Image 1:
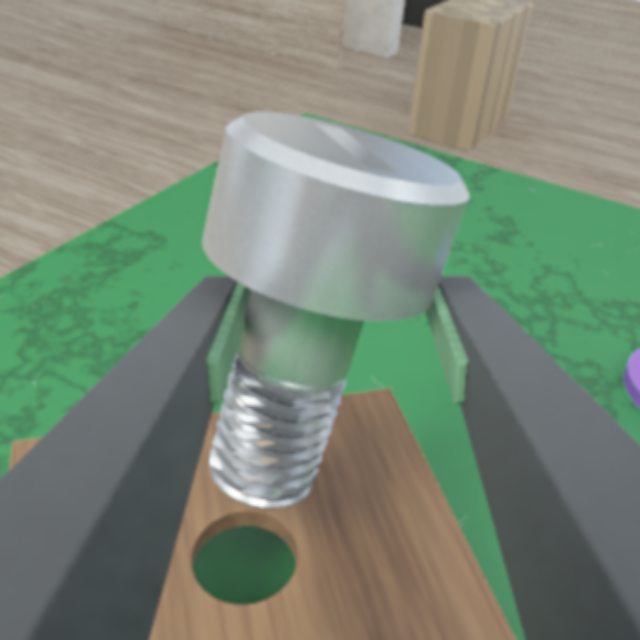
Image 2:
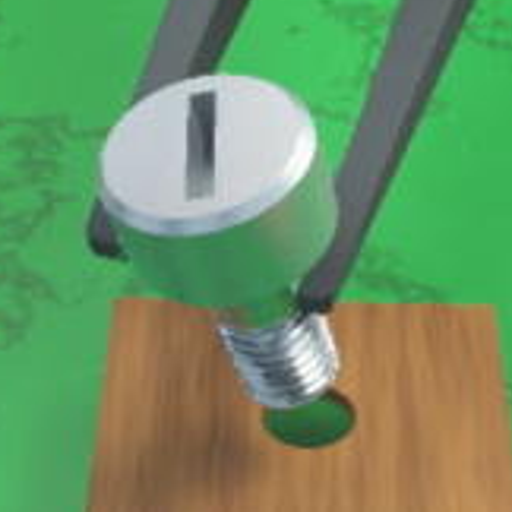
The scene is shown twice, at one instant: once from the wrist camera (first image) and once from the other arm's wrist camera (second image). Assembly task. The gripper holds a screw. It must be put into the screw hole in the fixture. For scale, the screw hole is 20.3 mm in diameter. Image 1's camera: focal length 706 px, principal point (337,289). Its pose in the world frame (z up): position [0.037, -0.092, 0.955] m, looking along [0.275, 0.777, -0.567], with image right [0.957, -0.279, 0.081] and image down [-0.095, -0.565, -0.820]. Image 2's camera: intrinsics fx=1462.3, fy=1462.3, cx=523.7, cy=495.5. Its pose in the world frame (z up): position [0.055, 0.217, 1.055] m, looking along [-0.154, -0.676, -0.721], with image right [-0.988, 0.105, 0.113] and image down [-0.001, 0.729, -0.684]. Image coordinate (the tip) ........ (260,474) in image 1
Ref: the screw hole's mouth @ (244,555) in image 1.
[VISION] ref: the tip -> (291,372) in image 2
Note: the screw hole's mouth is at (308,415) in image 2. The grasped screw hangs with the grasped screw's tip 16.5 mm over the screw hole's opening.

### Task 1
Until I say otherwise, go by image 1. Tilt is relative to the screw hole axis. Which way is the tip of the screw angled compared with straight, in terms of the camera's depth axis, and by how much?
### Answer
Toward the camera, 11°
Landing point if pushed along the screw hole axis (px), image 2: (291,430)
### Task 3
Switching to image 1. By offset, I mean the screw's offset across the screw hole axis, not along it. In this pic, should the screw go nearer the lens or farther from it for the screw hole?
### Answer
Nearer
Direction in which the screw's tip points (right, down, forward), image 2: [0.11, 0.55, 0.83]
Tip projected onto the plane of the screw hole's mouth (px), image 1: (258,530)
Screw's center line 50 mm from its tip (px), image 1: (332,221)
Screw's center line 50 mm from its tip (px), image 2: (221,196)
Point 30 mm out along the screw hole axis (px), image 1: (246,445)
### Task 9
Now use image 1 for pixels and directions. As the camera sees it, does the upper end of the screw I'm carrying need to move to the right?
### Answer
No
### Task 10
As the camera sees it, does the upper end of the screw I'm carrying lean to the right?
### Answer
Yes
